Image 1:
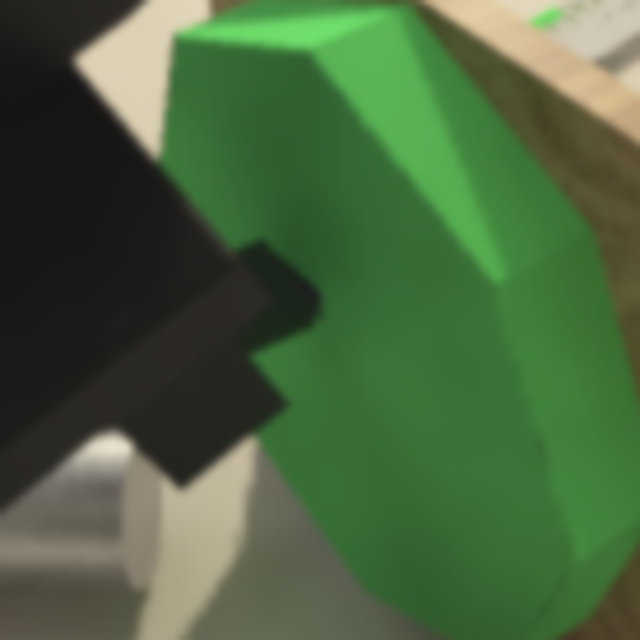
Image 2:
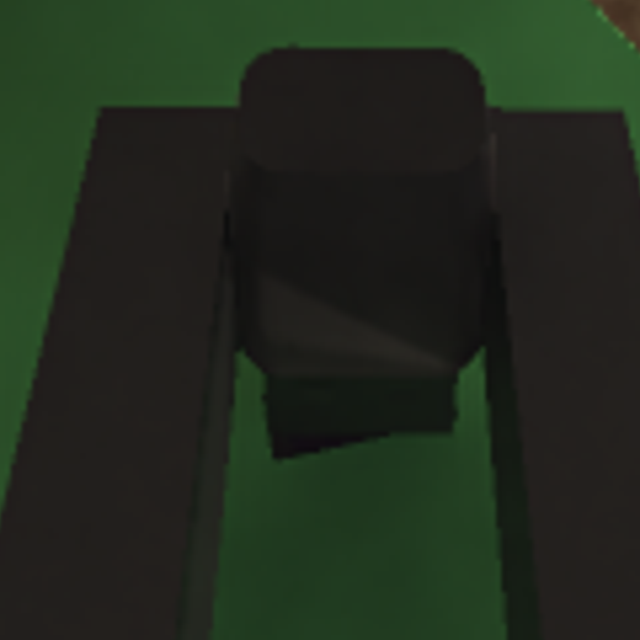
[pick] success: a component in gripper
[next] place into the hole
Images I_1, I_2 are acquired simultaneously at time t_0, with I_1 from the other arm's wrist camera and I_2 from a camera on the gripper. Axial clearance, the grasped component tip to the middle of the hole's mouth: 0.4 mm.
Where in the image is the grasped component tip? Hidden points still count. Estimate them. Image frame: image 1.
(289, 281)
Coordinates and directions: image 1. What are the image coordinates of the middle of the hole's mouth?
(292, 280)
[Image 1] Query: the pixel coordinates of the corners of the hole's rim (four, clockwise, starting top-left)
(261, 239), (320, 290), (324, 321), (265, 270)
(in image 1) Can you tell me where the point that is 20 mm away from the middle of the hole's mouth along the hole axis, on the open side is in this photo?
(144, 354)
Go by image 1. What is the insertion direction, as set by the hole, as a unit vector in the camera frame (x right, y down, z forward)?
[0.75, -0.43, 0.50]
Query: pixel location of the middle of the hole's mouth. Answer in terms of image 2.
(359, 405)
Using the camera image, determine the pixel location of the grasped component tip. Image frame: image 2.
(360, 402)
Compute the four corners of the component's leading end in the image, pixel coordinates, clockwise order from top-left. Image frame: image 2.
(269, 367), (451, 368), (453, 437), (266, 436)
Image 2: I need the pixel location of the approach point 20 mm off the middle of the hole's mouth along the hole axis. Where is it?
(351, 233)
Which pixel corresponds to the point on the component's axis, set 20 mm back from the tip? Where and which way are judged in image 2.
(361, 245)
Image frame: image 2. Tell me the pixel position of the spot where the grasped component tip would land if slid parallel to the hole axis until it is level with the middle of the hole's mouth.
(360, 405)
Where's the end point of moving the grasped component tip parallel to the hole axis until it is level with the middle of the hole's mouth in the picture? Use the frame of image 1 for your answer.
(292, 280)
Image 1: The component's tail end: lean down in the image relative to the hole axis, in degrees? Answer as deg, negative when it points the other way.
-3
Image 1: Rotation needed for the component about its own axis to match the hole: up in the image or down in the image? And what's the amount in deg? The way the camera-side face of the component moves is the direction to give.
12° up
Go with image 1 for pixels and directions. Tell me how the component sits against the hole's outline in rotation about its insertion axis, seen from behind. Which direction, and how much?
Clockwise, 12 degrees
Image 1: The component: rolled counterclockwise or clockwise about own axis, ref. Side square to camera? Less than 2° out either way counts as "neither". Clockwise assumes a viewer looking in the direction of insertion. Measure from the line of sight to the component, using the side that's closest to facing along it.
Counterclockwise
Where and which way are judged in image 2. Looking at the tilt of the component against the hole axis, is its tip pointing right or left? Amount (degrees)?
1° left
